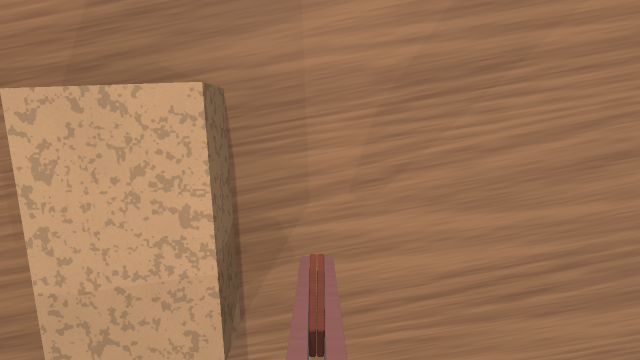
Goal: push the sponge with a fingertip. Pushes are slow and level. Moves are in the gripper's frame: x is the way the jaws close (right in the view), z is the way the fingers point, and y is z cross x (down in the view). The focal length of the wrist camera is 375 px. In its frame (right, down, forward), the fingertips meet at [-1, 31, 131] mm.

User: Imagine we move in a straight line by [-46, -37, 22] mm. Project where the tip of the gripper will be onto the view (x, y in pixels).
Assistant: [178, 143]

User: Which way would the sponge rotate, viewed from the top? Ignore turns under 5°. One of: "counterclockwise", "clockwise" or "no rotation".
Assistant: counterclockwise

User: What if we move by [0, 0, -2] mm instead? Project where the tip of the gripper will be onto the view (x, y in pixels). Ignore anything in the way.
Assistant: [316, 273]

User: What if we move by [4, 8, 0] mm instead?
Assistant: [327, 282]

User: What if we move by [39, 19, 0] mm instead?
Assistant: [418, 299]
